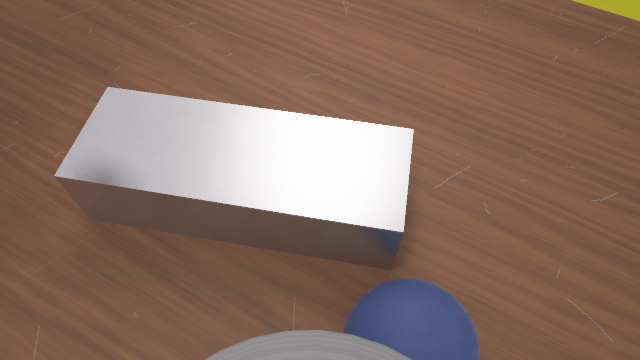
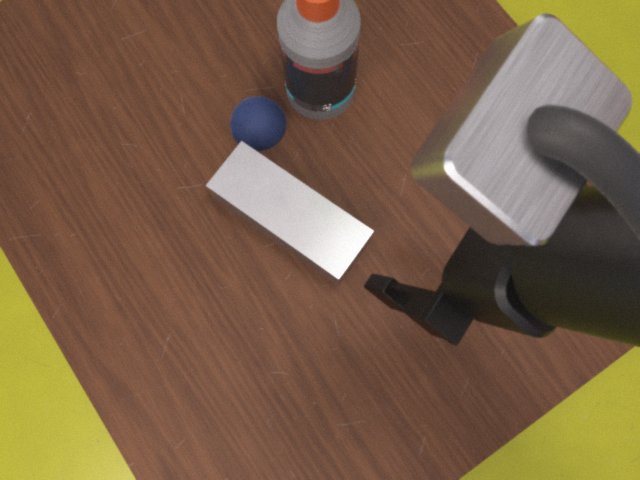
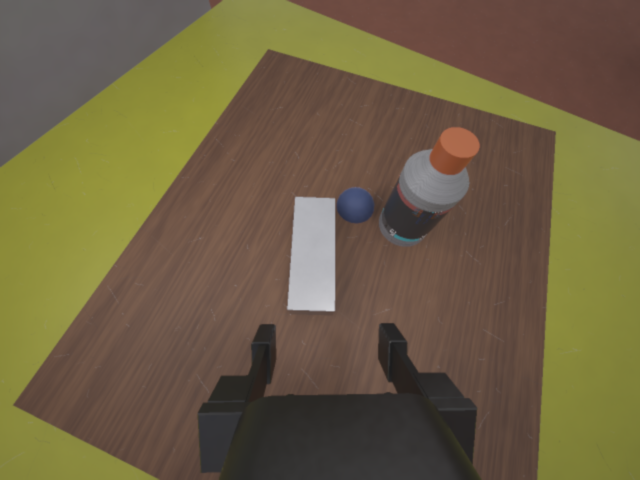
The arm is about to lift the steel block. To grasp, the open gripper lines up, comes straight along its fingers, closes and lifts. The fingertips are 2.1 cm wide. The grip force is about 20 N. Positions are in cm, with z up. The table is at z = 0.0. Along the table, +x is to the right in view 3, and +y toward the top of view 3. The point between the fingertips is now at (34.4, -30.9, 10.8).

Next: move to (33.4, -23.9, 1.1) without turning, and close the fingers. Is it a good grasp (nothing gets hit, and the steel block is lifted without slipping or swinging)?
No.
